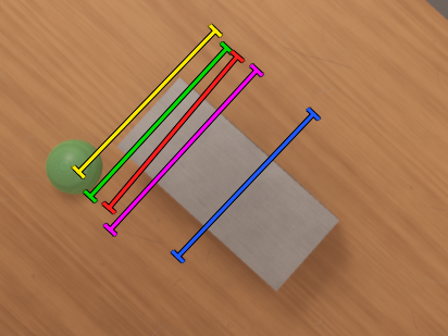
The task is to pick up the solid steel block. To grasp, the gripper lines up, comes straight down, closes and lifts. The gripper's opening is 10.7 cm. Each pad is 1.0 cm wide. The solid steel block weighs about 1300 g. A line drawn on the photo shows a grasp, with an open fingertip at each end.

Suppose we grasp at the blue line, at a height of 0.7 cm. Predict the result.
It's held firmly, and lifts cleanly.
